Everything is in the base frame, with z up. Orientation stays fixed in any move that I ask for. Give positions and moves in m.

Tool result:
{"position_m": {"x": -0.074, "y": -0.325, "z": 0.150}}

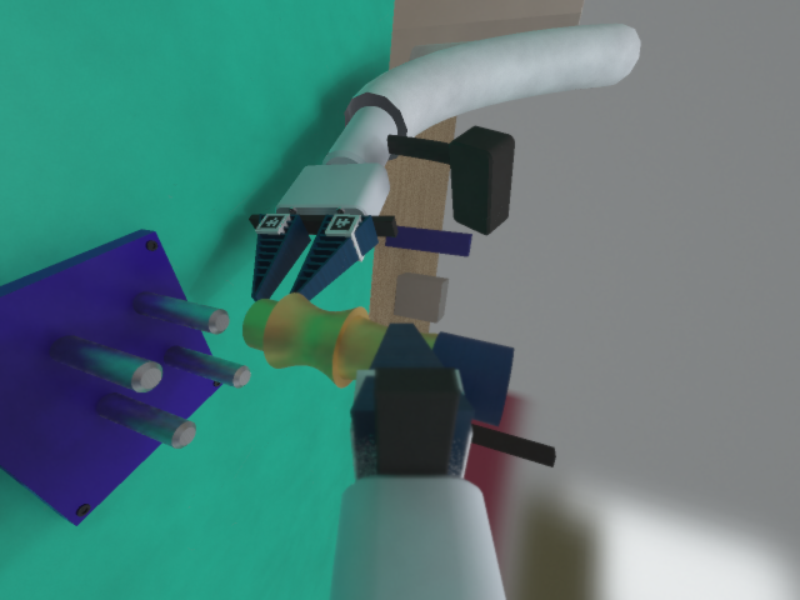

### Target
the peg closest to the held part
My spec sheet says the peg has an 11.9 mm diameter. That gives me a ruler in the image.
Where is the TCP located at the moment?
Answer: {"x": -0.074, "y": -0.325, "z": 0.150}

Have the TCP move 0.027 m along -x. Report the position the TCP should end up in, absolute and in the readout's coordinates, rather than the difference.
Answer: {"x": -0.101, "y": -0.325, "z": 0.150}
